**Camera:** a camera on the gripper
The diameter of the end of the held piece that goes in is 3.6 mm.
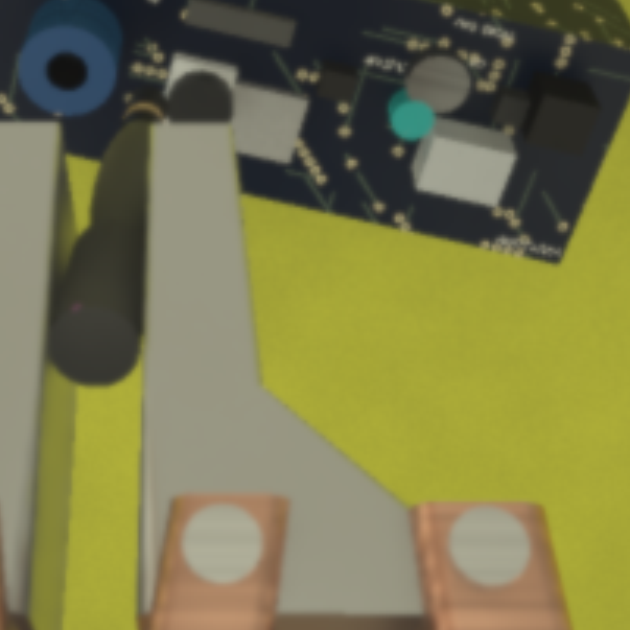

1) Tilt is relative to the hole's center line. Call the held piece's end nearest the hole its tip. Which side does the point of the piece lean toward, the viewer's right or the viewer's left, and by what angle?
The viewer's right, 2°

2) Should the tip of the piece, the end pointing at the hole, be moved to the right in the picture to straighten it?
No

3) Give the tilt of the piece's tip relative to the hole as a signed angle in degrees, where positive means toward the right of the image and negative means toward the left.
+2°

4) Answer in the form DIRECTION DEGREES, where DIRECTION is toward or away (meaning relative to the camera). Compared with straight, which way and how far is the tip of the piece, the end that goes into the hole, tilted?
away 4

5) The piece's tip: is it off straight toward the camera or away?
Away, by 4°.

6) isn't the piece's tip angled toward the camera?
no

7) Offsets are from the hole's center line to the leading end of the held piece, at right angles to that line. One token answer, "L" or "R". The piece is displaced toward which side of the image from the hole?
R
